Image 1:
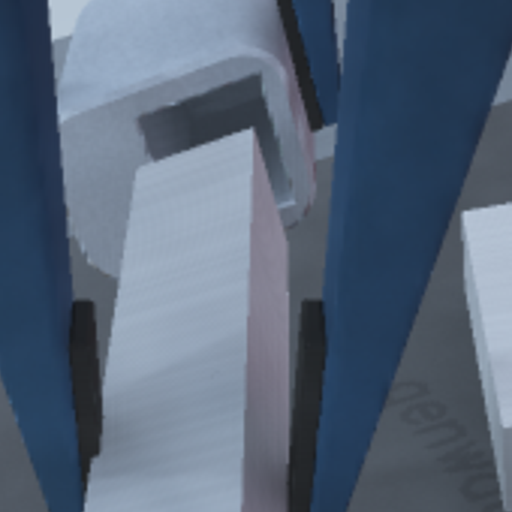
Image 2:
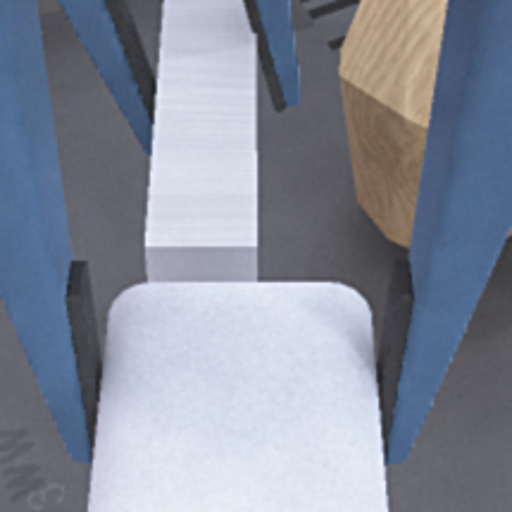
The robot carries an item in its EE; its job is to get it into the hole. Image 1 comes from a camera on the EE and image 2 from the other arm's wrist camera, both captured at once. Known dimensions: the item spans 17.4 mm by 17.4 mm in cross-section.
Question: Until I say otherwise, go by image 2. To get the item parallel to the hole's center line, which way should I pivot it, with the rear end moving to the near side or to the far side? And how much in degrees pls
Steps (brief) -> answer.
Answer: Leading end at [202, 295]
50 mm back along its center line: [208, 116]
If it were straight, that would be at [209, 115]
The difference has a component of 0.6 px to the far side
At about 5.47 px/mm, that's 0.6 / 5.47 = 0.1 mm
Its rear end leans asin(0.1 / 50) = 0° that way
Answer: 0°
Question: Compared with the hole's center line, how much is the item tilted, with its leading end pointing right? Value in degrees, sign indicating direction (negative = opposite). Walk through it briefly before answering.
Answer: Leading end at [202, 295]
50 mm back along its center line: [208, 116]
If it were straight, that would be at [209, 115]
The difference has a component of 1.0 px left
At about 5.37 px/mm, that's 1.0 / 5.37 = 0.2 mm
Its rear end leans asin(0.2 / 50) = 0° that way
Answer: 0
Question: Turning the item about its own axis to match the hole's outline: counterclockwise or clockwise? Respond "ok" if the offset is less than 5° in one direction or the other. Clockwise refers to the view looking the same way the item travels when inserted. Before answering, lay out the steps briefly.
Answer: Across its leading end, its midline runs from [148, 295] to [256, 294]
Matched to the hole, that would run from [148, 295] to [256, 294]
So it's rolled about 0°
Answer: ok
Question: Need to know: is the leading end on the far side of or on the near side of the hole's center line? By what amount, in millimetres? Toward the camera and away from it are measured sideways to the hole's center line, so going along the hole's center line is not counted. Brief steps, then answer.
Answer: Image 2: leading end at [202, 295], hole at [200, 356]
Image 1: leading end at [214, 207], hole at [216, 161]
Let g be the gap along the axis, d the offset away from image 2's camera, and s the offset to the right in image 2
s ≈ -0.1 mm
In image 2 it looks 9.4 mm out along the axis: 0.65 g - 0.76 d = 9.4
In image 1 it looks 5.9 mm out along the axis: 0.4 g + 0.82 d + 0.41 s = 5.9
Solving: g = 14.6 mm, d = 0.1 mm
Answer: 0.1 mm to the far side
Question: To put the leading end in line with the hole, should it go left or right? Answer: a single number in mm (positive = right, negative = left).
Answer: 0.1
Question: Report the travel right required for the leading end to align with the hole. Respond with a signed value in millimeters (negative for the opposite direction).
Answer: 0.1
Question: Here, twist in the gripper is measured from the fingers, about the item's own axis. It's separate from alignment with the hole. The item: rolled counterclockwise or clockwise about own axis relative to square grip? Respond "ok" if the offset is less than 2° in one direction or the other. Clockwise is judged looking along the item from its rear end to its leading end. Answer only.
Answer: counterclockwise
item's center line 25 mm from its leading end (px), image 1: [207, 297]
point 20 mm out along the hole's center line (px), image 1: [211, 225]
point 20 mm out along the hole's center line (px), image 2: [203, 272]
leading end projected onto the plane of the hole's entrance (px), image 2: [200, 357]
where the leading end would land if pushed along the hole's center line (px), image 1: [217, 162]
